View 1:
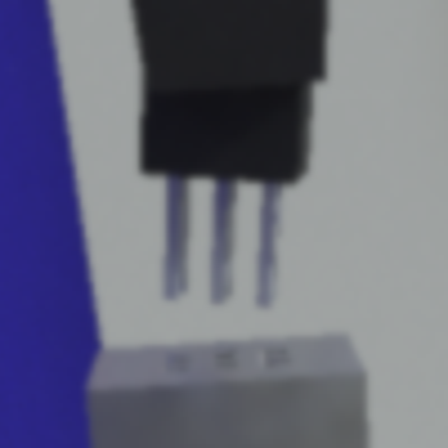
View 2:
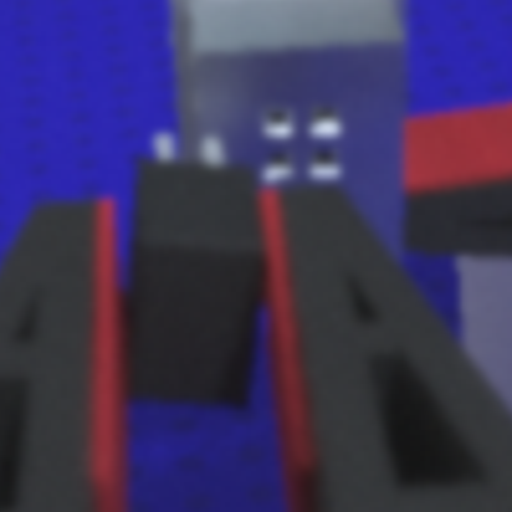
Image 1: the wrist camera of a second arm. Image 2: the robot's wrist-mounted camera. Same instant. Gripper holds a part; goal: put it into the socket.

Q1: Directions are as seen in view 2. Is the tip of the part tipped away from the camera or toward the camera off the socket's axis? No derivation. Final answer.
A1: away
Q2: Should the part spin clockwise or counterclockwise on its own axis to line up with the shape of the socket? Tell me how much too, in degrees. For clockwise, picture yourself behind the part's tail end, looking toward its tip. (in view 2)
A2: counterclockwise, 9°
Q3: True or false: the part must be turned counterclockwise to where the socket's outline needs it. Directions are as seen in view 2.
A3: True
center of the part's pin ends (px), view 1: (221, 299)
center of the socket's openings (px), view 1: (225, 359)
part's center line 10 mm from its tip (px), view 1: (226, 161)
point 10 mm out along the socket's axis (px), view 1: (215, 214)
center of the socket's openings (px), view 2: (301, 162)
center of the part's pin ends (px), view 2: (181, 188)
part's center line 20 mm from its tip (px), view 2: (194, 306)
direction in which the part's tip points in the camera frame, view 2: [-0.05, -0.46, 0.89]
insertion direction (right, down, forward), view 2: [-0.04, -0.55, 0.83]
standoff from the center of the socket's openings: 2.9 mm
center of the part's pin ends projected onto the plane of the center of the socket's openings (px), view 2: (180, 170)
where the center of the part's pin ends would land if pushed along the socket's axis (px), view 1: (223, 337)
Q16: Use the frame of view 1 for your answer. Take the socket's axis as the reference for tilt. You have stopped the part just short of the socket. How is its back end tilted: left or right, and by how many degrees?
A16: Right, 6°
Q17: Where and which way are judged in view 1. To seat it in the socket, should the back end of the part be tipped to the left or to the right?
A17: left
